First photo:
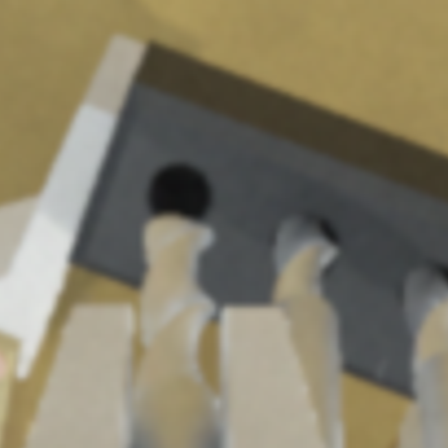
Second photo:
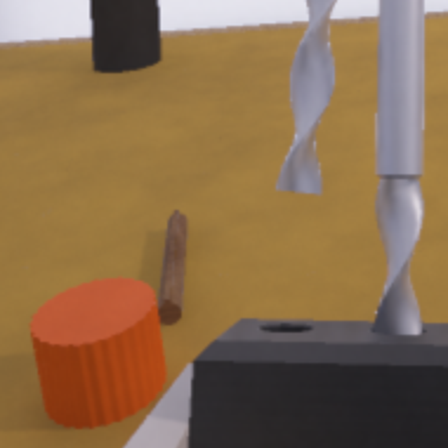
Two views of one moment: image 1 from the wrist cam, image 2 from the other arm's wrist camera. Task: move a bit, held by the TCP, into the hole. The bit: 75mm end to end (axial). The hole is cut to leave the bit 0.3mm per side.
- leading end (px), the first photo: (179, 233)
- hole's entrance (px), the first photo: (179, 196)
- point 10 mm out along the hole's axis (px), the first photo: (171, 225)
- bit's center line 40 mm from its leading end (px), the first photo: (176, 407)
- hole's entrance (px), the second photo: (286, 327)
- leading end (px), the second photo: (298, 192)
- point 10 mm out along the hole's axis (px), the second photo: (289, 260)
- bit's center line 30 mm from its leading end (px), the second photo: (320, 14)
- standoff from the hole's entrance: 20.4 mm
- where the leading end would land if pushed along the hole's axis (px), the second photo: (294, 324)
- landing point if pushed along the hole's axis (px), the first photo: (193, 173)
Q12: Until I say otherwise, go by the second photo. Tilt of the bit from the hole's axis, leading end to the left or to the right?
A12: left
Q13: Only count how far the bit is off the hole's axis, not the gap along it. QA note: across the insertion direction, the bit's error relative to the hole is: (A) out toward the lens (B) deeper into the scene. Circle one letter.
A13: B
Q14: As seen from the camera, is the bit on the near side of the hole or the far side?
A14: far
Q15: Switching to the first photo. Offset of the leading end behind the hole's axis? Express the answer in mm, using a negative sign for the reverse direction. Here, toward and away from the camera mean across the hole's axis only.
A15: -3.4
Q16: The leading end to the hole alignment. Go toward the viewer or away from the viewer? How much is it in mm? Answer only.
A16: away, 3.4 mm
